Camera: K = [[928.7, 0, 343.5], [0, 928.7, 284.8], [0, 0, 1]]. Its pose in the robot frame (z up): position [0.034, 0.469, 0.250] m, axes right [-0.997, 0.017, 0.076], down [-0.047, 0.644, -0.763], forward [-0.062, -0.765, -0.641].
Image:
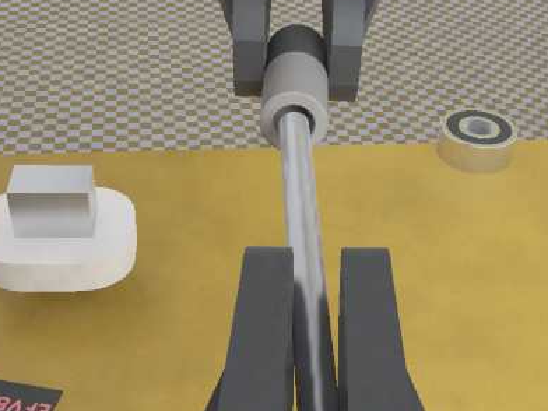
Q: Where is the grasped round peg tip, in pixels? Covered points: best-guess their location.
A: [293, 124]
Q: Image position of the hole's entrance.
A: [293, 124]
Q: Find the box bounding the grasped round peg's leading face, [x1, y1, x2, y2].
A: [279, 111, 308, 137]
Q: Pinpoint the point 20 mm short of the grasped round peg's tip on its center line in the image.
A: [301, 214]
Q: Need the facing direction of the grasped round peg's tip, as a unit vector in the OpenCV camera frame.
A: [-0.09, -0.66, 0.75]
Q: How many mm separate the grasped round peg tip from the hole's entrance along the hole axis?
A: 4.3 mm
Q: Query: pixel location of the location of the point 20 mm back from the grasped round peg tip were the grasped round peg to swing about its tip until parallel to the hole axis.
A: [290, 206]
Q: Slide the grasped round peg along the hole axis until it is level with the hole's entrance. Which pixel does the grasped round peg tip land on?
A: [294, 110]
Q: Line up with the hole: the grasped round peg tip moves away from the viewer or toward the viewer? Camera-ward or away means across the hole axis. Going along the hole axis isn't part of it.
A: Away
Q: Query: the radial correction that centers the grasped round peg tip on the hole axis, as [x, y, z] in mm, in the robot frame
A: [0.0, 0.1, -2.2]
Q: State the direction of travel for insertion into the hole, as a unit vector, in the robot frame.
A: [0.00, -1.00, -0.04]
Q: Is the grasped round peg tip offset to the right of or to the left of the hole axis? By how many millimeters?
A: 0.0 mm
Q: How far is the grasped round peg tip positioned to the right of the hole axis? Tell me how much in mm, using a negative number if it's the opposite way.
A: 0.0
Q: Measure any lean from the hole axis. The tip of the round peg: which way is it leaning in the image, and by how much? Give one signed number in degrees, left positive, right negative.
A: 4°
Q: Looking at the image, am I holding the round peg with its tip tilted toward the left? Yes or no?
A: Yes
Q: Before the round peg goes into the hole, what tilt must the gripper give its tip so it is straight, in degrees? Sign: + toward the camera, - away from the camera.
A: -3°
